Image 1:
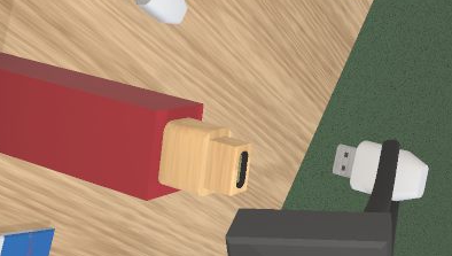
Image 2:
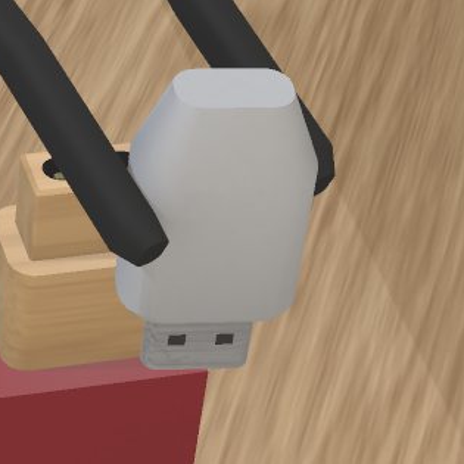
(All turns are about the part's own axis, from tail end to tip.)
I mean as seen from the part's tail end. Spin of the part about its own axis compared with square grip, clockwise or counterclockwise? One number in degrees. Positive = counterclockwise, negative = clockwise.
-28
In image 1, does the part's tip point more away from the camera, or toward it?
Away
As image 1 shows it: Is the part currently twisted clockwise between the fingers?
Yes
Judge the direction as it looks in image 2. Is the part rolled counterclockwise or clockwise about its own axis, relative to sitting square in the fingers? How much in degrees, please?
Clockwise, 28 deg
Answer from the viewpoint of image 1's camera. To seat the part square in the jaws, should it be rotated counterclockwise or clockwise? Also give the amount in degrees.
Counterclockwise, 28 deg
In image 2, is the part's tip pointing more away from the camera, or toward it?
Away
